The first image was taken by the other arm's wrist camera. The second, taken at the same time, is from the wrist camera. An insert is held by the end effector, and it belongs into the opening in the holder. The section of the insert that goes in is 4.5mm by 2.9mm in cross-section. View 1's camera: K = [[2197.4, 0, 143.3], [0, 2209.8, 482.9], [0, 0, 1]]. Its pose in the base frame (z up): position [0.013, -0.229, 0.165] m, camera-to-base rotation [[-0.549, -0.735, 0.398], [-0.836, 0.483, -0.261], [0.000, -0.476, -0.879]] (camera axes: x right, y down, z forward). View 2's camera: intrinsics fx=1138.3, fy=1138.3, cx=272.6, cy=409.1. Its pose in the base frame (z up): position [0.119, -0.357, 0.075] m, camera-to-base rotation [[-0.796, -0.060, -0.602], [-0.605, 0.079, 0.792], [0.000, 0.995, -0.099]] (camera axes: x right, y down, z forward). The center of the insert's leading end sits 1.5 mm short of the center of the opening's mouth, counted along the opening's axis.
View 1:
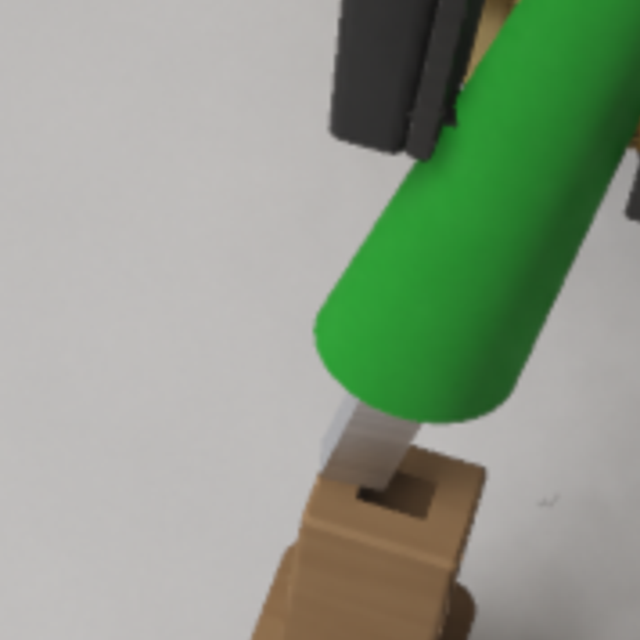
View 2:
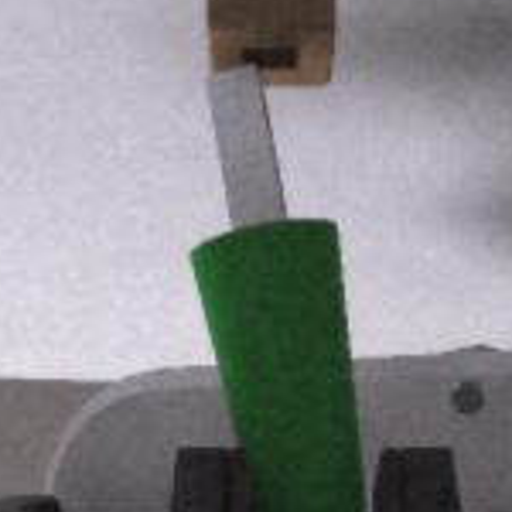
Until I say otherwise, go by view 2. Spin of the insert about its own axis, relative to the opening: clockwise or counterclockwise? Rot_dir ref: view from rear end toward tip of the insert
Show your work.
Across its tip, its midline runs from [209, 82] to [258, 69]
Matched to the opening, that would run from [208, 80] to [259, 72]
So it's rolled about 13° counterclockwise
Answer: Counterclockwise
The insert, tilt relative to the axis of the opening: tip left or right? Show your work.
Tip at [233, 76]
30 mm back along its center line: [294, 412]
If it were straight, that would be at [230, 408]
The difference has a component of 64.2 px right
At about 12.3 px/mm, that's 64.2 / 12.3 = 5.2 mm
Its rear end leans asin(5.2 / 30) = 10° that way, so its tip points left
Answer: Left
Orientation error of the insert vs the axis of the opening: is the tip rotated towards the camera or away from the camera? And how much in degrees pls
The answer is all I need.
7° towards
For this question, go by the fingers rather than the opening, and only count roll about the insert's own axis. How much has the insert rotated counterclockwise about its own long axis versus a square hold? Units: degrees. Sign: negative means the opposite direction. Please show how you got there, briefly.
Across its tip, its midline runs from [209, 82] to [258, 69]
Square in the fingers, that would run from [208, 80] to [259, 72]
So it's rolled about 13° counterclockwise
Answer: 13
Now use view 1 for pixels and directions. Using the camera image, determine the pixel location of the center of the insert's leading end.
[352, 466]
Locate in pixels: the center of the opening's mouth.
[396, 491]
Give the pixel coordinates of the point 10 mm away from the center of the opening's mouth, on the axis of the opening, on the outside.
[420, 394]
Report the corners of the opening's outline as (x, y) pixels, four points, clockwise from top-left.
[368, 462], [438, 483], [425, 520], [354, 498]
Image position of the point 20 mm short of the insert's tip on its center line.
[441, 305]
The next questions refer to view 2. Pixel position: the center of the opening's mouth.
[271, 59]
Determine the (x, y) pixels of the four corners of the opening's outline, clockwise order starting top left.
[242, 48], [299, 48], [299, 70], [243, 70]
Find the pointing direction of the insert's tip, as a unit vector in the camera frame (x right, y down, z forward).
[-0.17, -0.97, 0.15]
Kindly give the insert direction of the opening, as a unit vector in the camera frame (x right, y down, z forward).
[0.00, -0.96, 0.27]
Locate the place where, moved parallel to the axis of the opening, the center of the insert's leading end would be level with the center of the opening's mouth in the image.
[234, 61]
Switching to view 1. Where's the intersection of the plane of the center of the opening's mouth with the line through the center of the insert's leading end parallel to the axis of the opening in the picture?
[349, 479]
